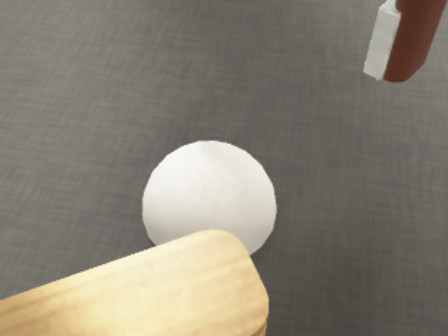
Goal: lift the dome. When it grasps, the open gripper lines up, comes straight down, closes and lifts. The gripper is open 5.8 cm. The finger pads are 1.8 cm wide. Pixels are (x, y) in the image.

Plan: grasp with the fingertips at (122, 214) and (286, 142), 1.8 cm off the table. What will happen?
It slips out of the fingers as they lift.
